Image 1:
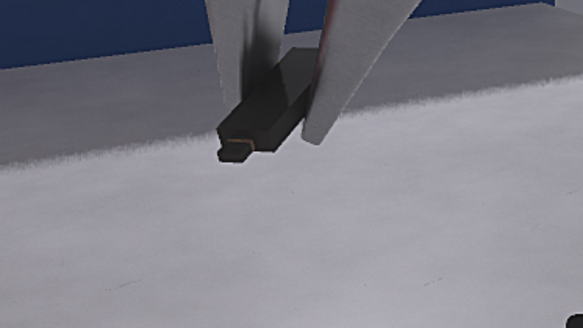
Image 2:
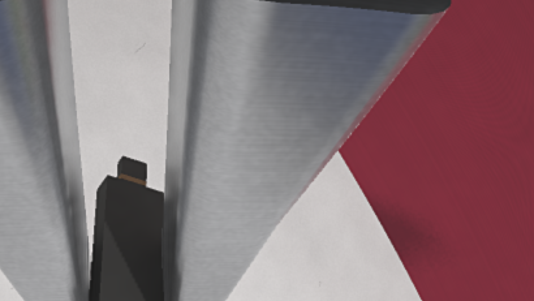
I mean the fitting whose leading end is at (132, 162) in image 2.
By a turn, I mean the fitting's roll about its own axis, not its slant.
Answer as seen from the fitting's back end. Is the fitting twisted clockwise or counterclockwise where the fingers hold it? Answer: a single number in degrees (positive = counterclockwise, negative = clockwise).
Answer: -26
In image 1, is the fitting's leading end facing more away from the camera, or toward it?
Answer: Toward
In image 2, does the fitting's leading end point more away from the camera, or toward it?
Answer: Away
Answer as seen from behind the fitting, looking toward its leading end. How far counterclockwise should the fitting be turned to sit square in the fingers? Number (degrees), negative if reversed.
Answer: +26
